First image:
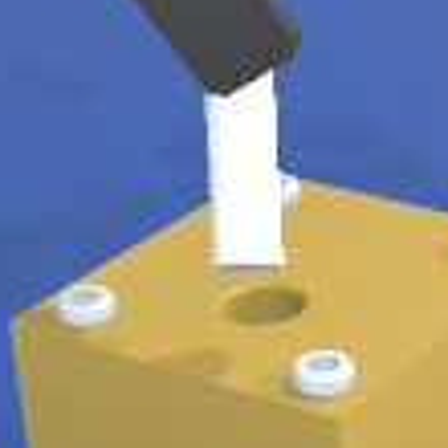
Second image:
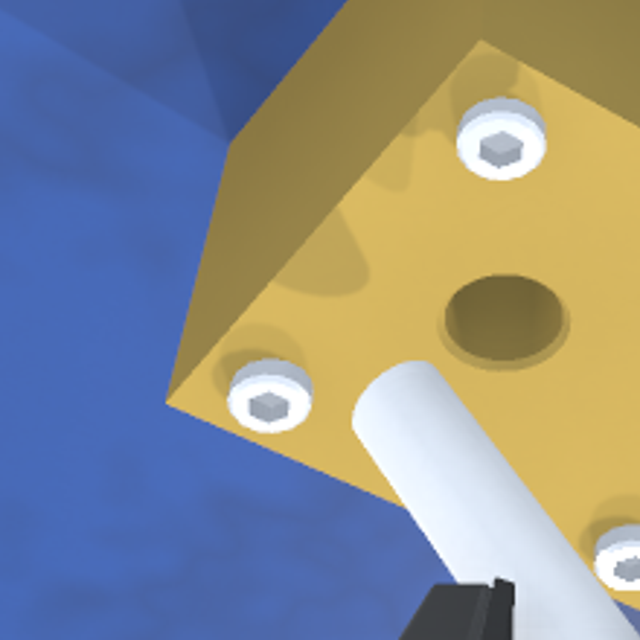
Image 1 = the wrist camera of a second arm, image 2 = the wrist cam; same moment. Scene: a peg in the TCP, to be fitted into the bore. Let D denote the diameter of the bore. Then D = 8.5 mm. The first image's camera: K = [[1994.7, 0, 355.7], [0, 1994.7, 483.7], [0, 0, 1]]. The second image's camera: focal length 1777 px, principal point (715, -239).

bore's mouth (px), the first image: (261, 303)
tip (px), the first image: (248, 266)
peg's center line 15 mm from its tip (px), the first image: (240, 110)
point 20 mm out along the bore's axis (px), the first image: (248, 114)
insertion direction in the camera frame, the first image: [0.04, 0.85, 0.53]
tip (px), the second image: (396, 401)
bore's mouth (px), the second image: (503, 323)
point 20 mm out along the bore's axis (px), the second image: (493, 570)
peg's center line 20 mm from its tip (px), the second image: (556, 622)
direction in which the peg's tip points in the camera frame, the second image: [-0.60, -0.40, 0.69]
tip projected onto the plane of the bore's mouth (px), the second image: (405, 318)
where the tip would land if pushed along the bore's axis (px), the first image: (253, 335)
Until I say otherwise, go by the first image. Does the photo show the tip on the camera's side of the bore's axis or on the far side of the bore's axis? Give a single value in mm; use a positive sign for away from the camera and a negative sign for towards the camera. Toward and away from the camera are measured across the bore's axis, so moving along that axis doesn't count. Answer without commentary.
-7
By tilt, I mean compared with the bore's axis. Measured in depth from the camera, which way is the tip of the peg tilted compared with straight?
Toward the camera
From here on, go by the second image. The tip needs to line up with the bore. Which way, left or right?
right
